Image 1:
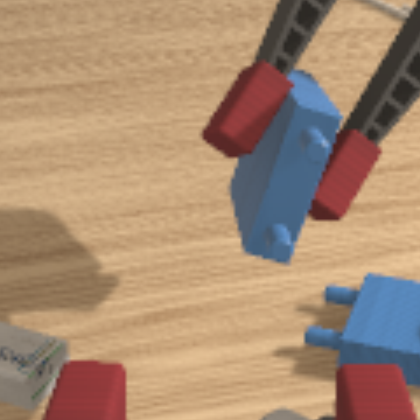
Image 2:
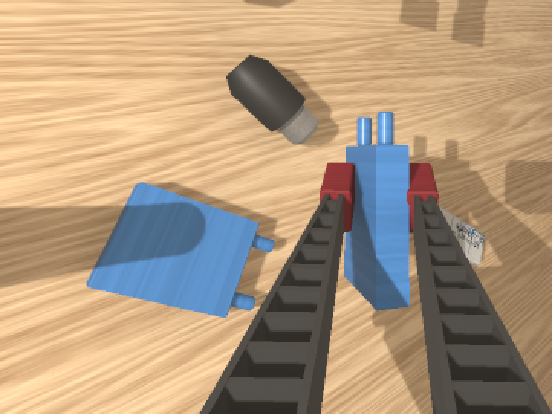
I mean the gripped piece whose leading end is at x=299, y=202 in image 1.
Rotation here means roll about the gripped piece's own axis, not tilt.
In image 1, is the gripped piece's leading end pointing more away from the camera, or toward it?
toward

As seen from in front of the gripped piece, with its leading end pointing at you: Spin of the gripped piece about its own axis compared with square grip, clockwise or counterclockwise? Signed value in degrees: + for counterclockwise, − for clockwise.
+19.4
